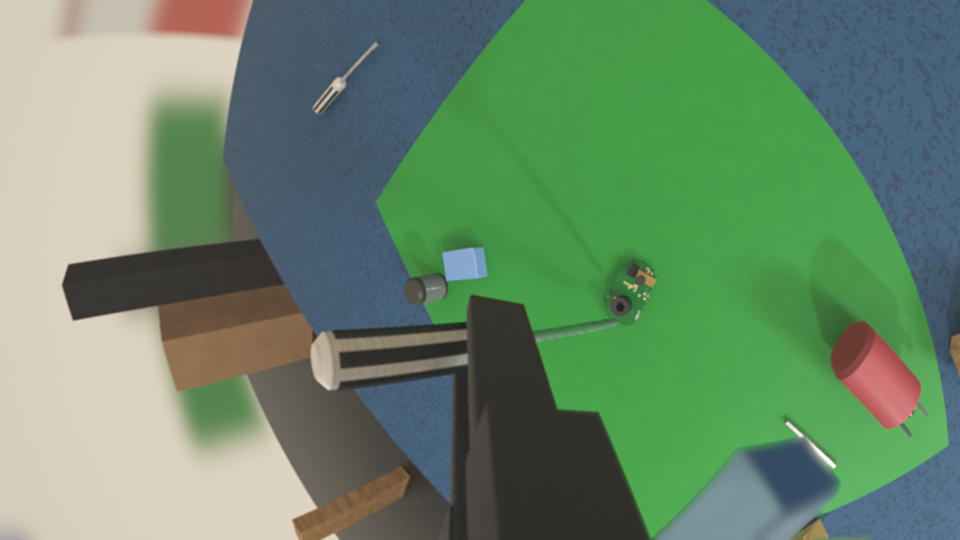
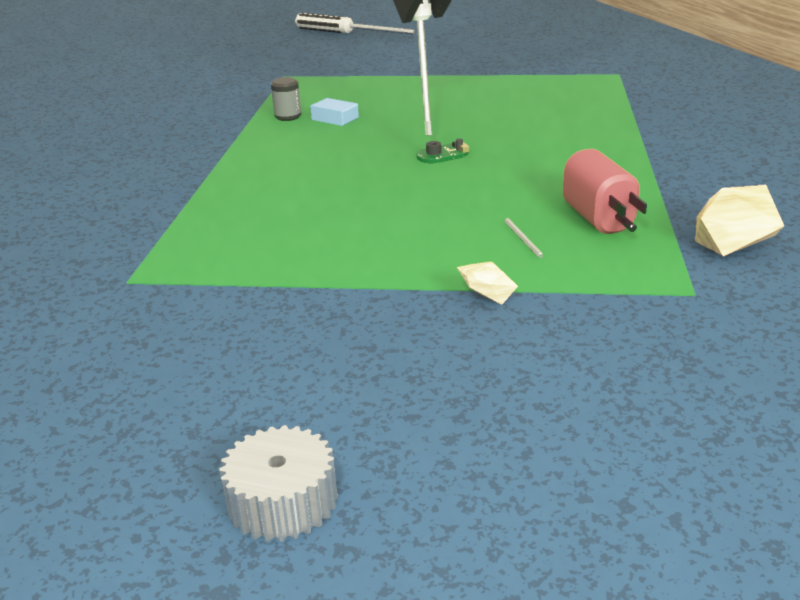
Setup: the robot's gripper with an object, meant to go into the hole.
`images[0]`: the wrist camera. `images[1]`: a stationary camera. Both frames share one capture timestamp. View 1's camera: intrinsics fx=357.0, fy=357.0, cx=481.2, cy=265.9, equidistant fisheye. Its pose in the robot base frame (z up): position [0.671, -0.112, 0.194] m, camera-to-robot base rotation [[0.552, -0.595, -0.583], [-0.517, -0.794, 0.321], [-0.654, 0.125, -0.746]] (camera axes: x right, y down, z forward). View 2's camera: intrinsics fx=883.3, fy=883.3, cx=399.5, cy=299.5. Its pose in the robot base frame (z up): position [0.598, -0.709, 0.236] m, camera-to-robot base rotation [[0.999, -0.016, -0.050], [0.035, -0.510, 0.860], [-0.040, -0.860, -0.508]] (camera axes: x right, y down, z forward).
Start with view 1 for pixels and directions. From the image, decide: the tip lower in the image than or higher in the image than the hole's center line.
Lower

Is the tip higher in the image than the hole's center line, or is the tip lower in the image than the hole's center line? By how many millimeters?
6 mm lower

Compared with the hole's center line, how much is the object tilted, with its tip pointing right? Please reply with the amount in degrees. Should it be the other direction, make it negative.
11

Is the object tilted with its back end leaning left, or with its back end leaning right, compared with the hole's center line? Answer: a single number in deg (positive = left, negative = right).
11

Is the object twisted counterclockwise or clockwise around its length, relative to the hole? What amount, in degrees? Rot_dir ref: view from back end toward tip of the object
Can't tell exactly from this view: somewhere between 21° clockwise and 8° counterclockwise. I'd look again from closer, or from another side.

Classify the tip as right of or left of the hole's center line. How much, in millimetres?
1 mm right

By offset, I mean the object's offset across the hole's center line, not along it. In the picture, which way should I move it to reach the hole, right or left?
left

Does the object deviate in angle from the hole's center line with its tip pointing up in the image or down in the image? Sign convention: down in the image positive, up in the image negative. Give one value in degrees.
7

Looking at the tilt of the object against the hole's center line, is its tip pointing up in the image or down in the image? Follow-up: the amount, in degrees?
7° down

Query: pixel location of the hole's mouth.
(619, 307)

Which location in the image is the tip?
(615, 321)

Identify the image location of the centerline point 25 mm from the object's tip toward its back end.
(589, 326)

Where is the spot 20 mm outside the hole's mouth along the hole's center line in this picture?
(606, 316)

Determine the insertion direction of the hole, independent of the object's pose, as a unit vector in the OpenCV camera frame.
[0.65, -0.12, 0.75]

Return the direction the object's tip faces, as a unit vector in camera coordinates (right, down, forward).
[0.78, 0.03, 0.62]

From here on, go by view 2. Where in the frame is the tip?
(428, 135)

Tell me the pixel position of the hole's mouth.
(433, 143)

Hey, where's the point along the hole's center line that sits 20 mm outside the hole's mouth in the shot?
(433, 116)

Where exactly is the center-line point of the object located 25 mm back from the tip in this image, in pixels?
(425, 99)

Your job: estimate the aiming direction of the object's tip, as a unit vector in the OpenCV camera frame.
[0.08, 0.95, 0.30]

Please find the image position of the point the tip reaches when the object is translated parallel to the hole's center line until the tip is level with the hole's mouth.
(428, 146)

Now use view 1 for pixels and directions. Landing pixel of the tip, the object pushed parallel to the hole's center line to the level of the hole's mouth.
(620, 317)

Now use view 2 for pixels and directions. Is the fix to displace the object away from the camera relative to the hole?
Yes

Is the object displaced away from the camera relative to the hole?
No

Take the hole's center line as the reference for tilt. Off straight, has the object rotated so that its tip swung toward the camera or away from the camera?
Toward the camera
